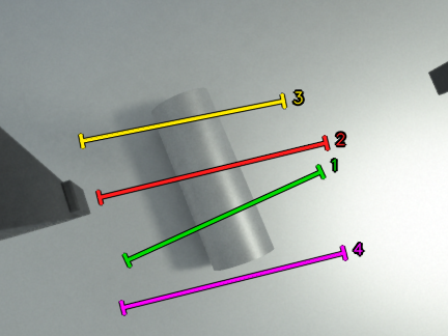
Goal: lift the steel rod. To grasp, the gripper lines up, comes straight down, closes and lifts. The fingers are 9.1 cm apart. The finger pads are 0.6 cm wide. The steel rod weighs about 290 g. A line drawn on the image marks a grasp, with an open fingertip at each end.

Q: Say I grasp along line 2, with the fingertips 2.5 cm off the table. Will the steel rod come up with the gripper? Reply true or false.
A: false
